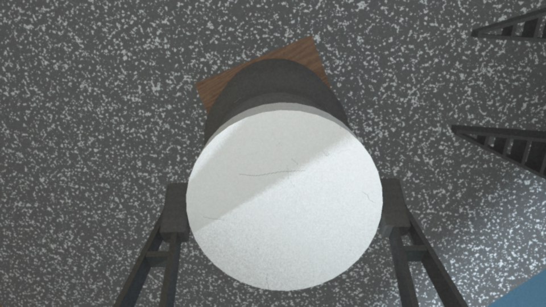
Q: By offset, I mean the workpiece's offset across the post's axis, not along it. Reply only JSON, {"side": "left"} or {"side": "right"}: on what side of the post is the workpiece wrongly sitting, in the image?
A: {"side": "right"}

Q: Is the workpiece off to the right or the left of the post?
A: It's off to the right.
